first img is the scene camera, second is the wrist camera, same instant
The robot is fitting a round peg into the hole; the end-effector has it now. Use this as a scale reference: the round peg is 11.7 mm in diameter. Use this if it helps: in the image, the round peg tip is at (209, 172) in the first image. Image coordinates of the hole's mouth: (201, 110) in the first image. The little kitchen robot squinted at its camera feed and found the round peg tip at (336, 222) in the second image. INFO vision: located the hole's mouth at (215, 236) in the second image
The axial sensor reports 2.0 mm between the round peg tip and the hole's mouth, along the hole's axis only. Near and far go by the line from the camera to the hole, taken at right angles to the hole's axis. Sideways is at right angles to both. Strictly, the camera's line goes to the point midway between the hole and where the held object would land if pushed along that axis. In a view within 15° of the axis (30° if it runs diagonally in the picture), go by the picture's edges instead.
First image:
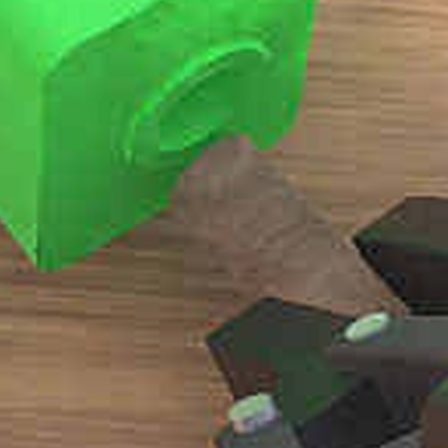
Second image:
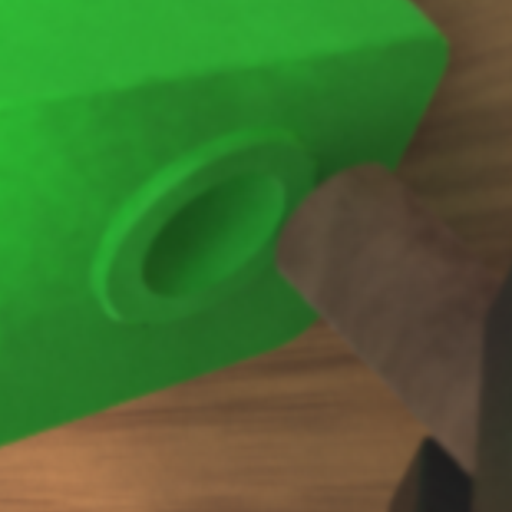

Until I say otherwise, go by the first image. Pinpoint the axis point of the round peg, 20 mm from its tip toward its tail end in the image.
(324, 296)
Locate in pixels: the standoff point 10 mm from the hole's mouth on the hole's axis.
(255, 175)
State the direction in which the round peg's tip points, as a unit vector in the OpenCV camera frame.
[-0.61, -0.73, 0.31]
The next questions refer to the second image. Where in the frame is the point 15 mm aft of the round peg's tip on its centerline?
(460, 349)
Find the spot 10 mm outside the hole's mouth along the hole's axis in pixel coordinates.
(295, 331)
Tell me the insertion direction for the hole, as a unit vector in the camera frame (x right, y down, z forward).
[-0.64, -0.70, 0.30]
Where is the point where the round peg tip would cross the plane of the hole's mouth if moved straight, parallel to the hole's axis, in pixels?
(320, 204)
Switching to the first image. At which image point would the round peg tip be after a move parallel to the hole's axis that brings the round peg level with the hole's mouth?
(199, 158)
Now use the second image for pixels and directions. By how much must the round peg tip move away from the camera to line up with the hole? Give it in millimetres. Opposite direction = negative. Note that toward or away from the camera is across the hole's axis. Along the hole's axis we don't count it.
-6.8
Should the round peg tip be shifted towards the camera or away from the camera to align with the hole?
Towards
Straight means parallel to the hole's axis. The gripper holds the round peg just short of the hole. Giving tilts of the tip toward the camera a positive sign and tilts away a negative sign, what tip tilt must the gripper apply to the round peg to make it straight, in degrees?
+2°
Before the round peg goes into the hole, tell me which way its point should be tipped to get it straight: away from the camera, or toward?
Toward
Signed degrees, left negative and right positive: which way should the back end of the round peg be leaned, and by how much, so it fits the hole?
-2°
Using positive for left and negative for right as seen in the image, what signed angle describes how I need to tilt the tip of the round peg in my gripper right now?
-2°
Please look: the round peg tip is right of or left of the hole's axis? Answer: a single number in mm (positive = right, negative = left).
7.6
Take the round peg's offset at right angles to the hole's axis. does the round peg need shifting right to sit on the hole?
no
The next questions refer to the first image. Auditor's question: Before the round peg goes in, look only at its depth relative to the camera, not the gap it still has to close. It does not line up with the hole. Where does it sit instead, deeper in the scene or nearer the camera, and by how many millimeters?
Deeper in the scene, 9.6 mm
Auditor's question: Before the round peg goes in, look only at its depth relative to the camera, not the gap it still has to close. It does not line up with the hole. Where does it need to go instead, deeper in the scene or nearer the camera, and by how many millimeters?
Nearer the camera, 9.6 mm
